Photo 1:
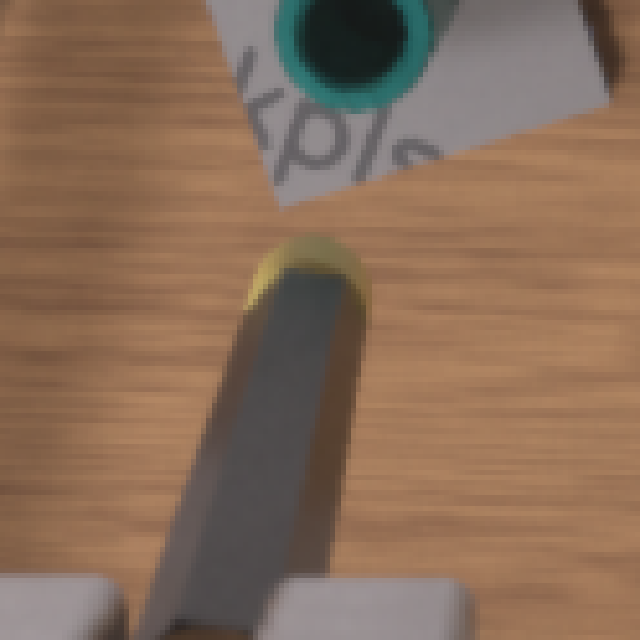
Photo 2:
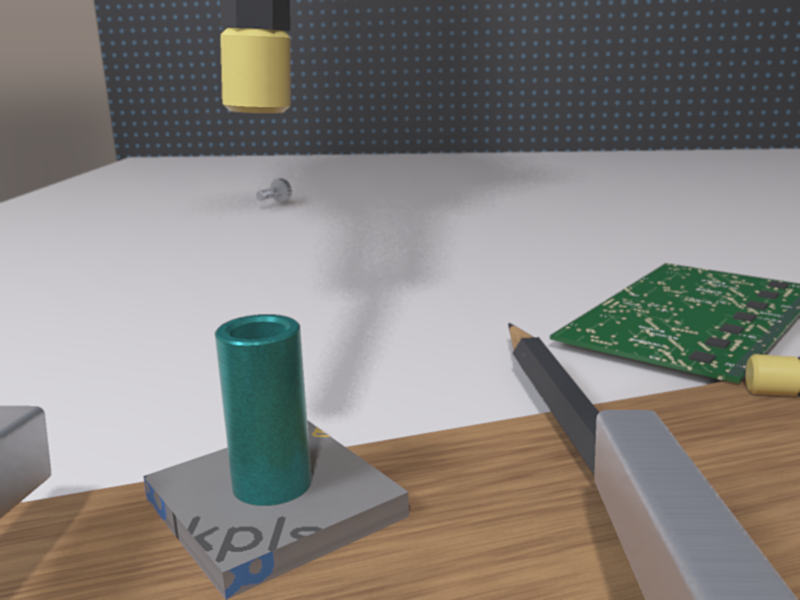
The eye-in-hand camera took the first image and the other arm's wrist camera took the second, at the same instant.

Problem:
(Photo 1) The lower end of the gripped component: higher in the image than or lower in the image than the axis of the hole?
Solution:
Lower
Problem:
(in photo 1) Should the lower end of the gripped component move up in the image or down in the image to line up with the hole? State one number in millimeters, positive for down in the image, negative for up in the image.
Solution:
-17
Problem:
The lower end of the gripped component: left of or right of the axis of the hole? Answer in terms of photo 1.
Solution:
Right
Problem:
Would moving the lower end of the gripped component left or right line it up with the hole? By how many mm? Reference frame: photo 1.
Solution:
1 mm left
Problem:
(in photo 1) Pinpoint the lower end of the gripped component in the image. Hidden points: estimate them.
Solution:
[313, 290]
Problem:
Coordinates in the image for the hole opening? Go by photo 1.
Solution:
[353, 33]
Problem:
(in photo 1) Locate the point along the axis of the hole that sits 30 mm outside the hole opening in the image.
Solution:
[316, 79]
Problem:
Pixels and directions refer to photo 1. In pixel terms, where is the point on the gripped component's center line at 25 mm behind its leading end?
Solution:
[296, 361]
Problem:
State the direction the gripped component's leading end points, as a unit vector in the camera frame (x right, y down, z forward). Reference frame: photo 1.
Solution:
[-0.01, -0.20, 0.98]
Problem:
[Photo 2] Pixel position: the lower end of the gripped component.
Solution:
[257, 110]
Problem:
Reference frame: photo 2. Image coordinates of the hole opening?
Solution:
[257, 327]
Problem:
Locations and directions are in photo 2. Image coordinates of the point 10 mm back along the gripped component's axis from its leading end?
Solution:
[255, 45]
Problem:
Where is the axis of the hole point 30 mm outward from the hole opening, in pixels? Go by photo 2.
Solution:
[243, 175]
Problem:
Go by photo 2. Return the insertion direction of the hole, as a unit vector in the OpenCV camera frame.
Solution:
[0.03, 0.95, 0.33]
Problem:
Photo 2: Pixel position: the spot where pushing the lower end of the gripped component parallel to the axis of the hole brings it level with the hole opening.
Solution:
[277, 358]
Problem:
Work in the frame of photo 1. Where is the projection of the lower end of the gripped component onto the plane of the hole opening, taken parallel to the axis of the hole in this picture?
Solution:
[365, 196]
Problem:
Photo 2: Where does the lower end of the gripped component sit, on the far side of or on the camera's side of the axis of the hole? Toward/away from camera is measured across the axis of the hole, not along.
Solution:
Camera's side
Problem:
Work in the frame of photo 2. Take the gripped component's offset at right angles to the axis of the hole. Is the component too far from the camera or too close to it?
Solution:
Too close to the camera, by 17 mm.
